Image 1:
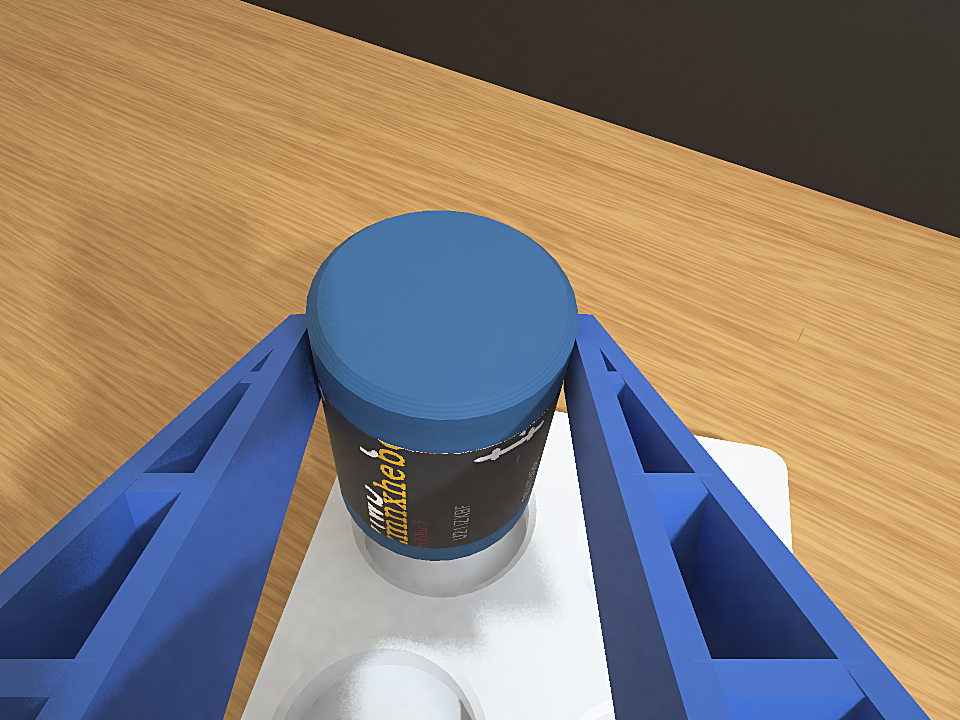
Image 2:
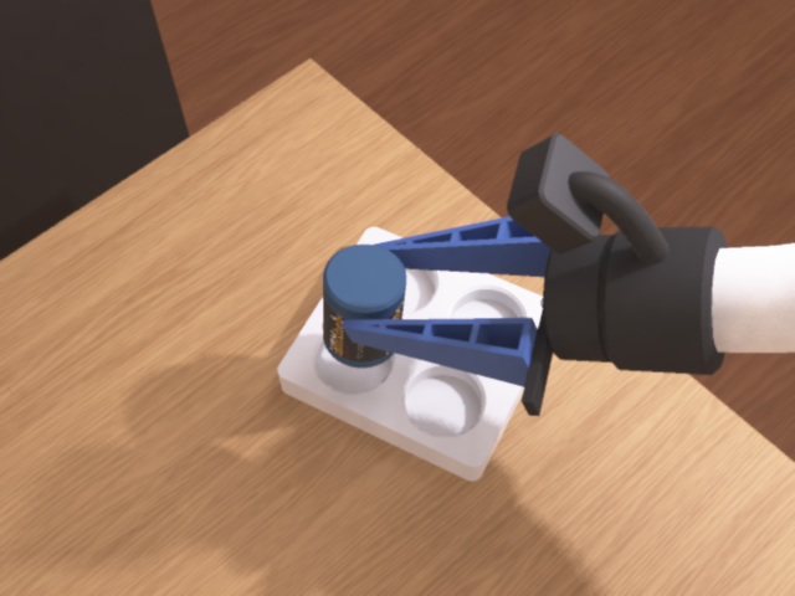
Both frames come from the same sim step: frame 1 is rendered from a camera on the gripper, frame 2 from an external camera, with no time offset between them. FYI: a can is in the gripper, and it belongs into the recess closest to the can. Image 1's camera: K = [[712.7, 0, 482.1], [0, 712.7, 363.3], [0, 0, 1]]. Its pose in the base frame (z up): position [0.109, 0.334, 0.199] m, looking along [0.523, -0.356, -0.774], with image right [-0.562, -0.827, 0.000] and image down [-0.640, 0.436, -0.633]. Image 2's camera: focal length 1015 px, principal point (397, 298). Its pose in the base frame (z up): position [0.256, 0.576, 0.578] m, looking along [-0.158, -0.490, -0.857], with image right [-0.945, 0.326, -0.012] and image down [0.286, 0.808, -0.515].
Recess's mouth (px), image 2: (353, 357)
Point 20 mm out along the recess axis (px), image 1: (440, 469)
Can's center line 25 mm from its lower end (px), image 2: (362, 313)
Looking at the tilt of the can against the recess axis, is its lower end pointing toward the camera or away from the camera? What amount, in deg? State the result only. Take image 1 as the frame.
Away, 4°
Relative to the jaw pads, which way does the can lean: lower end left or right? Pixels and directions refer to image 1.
Left
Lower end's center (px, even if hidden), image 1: (437, 470)
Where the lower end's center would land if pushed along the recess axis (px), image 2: (363, 359)
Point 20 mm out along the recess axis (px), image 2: (352, 341)
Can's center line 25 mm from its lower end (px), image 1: (439, 415)
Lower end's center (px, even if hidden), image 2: (361, 336)
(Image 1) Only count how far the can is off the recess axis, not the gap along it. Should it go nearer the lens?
No
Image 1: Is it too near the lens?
Yes
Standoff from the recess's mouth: 29.9 mm
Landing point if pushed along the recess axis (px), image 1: (442, 527)
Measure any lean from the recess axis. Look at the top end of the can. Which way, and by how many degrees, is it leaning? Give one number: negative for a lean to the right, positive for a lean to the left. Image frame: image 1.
-4°
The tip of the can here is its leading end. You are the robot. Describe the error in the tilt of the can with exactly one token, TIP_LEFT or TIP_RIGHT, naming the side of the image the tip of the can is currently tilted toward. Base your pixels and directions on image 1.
TIP_LEFT
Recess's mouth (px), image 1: (444, 506)
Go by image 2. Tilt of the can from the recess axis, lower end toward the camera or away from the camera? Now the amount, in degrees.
Toward, 3°
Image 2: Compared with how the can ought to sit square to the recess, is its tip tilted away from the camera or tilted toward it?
Toward it
